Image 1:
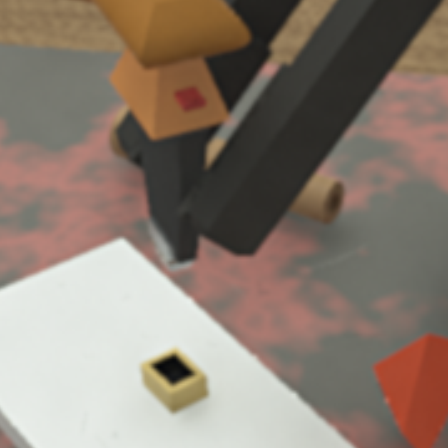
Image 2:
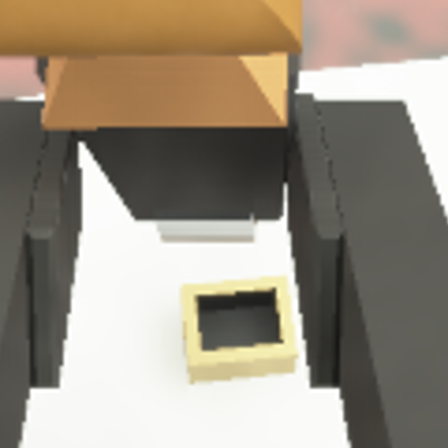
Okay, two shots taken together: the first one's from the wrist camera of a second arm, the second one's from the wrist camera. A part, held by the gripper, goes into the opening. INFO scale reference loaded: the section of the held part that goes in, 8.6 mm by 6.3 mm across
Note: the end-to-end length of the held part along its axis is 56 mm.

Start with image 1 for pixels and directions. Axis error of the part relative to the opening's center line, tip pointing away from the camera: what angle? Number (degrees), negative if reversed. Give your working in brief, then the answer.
If it were straight, the part would be seen about 54° from end-on
It's seen about 48° from end-on
Its rear end leans 54 - 48 = 6° toward the camera, so its tip points away from the camera
Final answer: 6

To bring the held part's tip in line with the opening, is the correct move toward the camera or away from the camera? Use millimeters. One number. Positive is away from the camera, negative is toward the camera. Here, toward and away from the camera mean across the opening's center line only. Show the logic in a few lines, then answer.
Image 1: tip at (174, 260), opening at (173, 369)
Image 2: tip at (213, 222), opening at (238, 319)
Let g be the gap along the axis, d the offset away from image 1's camera, and s the offset to the right in image 1
s ≈ 2.8 mm
In image 1 it looks 20.8 mm out along the axis: 0.75 g + 0.66 d = 20.8
In image 2 it looks -3.0 mm across the axis (right is positive): 0.95 d - 0.31 s = -3.0
Solving: g = 29.7 mm, d = -2.2 mm
Final answer: 2.2

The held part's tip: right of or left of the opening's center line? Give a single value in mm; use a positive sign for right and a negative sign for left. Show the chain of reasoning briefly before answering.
Tip at (174, 260), opening at (173, 369)
Gap along the axis ≈ 29.8 mm
Pushed straight in, it lands at (187, 375)
Its miss has a component of 13.2 px right
Scale that way ≈ 4.73 px/mm
Offset = 13.2 / 4.73 = 2.8 mm
Final answer: 2.8

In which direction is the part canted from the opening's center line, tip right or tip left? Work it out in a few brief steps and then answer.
Tip at (174, 260)
50 mm back along its center line: (166, 20)
If it were straight, that would be at (145, 5)
The difference has a component of 19.7 px right
At about 6.27 px/mm, that's 19.7 / 6.27 = 3.1 mm
Its rear end leans asin(3.1 / 50) = 4° that way, so its tip points left
Final answer: left

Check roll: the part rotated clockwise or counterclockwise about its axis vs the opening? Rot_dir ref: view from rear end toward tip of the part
clockwise

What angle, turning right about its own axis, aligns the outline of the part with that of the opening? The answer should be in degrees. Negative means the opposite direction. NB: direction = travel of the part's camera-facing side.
9
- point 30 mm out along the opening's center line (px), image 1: (158, 253)
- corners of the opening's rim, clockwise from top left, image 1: (149, 364), (174, 352), (197, 374), (171, 387)
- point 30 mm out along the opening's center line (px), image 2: (247, 205)
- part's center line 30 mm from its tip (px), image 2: (176, 75)
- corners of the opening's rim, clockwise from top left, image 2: (194, 296), (275, 287), (283, 343), (201, 351)
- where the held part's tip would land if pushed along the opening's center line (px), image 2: (209, 334)

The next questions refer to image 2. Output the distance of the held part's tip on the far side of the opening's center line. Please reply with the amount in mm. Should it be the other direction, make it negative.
-1.9
